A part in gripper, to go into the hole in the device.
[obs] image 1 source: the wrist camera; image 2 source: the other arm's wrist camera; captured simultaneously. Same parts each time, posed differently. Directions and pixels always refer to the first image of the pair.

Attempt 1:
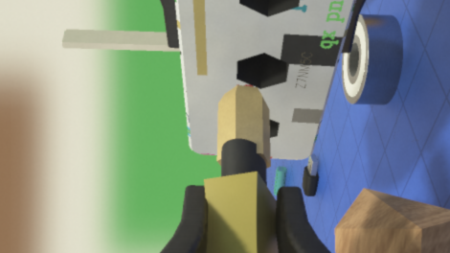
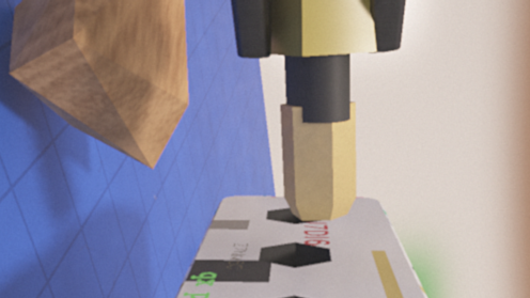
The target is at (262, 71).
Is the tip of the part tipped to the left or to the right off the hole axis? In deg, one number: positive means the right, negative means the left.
-3
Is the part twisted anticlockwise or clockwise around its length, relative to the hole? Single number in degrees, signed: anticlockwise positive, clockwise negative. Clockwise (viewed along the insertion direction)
20
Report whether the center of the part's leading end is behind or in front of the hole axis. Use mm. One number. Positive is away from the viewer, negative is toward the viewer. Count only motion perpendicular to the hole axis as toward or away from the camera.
1
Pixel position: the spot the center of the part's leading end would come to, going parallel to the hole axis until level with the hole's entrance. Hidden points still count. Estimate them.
(245, 71)

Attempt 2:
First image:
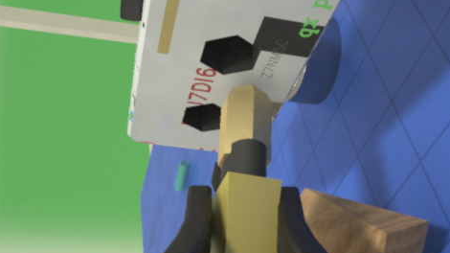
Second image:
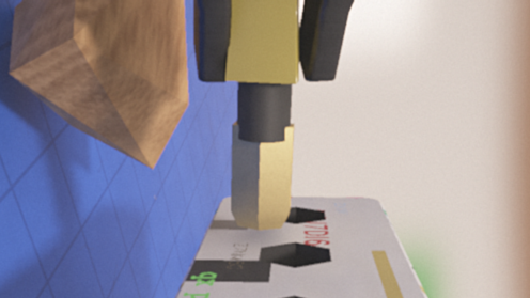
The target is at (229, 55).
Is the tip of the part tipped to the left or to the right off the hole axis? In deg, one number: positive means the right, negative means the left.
2
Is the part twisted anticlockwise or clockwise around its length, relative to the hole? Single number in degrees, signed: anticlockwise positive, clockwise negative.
-2
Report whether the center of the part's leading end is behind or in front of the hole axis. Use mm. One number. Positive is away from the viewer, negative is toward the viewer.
15
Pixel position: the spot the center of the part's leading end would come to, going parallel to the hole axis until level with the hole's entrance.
(246, 87)

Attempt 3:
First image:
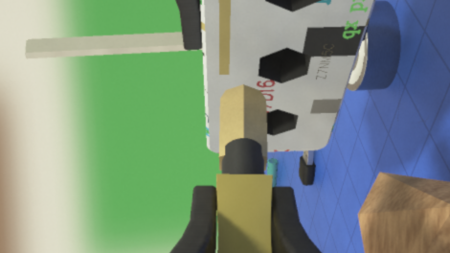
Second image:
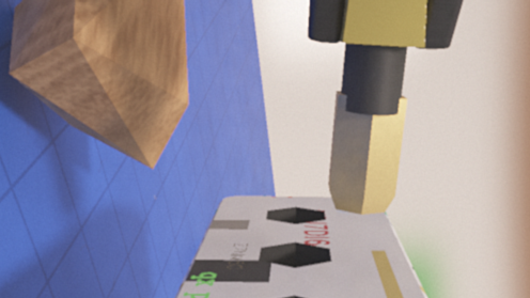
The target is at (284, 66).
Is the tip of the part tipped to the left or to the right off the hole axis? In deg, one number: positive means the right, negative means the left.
3
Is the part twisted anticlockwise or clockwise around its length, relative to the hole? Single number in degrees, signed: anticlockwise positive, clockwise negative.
0
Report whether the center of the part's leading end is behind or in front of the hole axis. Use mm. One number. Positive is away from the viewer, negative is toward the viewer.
-2
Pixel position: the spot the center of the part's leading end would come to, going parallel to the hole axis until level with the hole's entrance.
(240, 67)
